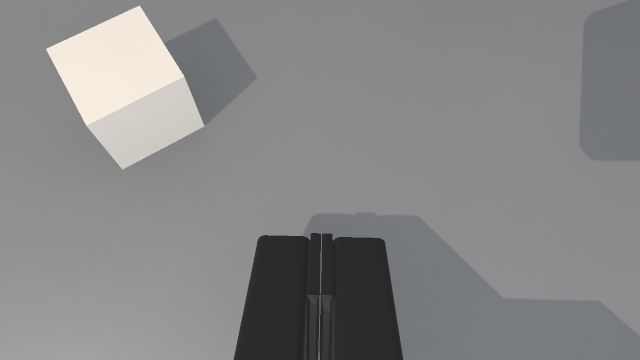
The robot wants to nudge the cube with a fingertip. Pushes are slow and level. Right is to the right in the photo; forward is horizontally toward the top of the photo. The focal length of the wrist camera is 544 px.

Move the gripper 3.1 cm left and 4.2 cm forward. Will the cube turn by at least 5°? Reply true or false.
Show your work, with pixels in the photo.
The push goes from [320, 268] to [189, 96].
In the photo, it goes mostly up.
The center of mass is at [130, 90].
The push's line passes right of the center of mass.
Pushing up, right of the center of mass, turns it counterclockwise.
Answer: true
